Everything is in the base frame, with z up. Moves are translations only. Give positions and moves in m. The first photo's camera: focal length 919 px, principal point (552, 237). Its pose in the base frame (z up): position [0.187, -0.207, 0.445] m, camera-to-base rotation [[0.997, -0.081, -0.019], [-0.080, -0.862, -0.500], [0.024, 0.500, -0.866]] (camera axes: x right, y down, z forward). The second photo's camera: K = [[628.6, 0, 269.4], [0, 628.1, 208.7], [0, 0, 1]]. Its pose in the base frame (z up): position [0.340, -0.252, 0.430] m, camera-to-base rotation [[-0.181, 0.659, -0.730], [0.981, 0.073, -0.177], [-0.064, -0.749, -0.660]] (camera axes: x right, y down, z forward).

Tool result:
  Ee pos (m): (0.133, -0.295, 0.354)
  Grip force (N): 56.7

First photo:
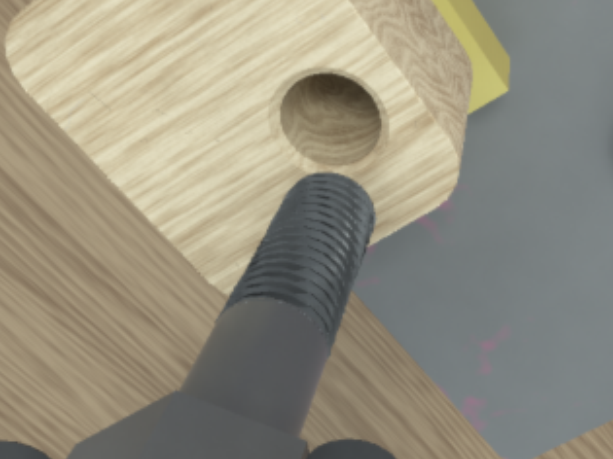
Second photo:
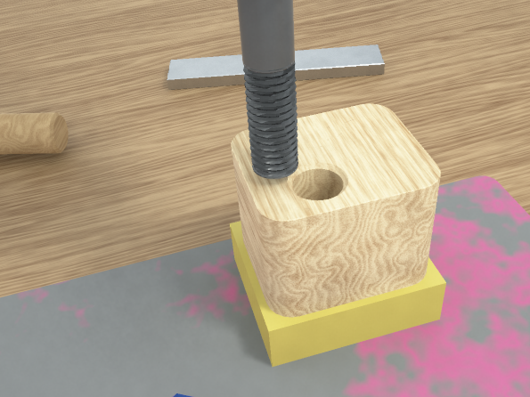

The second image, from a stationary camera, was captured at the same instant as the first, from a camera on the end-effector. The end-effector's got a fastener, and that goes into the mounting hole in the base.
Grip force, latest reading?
56.7 N

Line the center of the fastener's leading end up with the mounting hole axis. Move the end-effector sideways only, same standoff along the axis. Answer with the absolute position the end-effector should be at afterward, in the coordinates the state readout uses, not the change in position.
(0.135, -0.277, 0.354)
